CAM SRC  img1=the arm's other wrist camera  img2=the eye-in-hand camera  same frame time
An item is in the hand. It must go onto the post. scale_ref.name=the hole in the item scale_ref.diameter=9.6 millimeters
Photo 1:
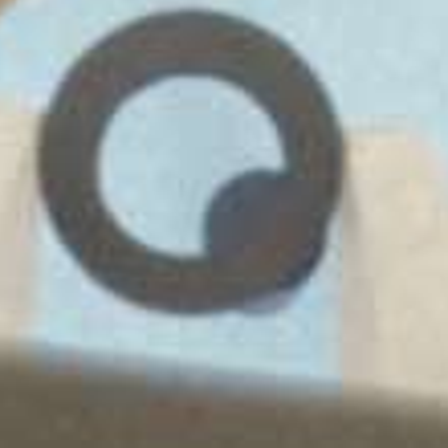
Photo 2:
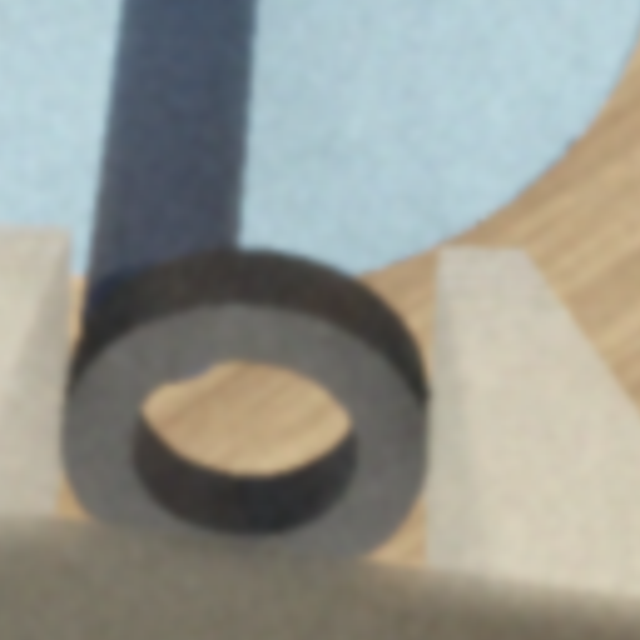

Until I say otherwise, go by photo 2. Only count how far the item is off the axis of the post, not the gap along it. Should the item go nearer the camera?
Yes
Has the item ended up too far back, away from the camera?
Yes
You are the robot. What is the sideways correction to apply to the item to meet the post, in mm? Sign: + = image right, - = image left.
-4.1 mm
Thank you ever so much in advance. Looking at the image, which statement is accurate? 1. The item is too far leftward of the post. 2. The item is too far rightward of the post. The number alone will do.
2
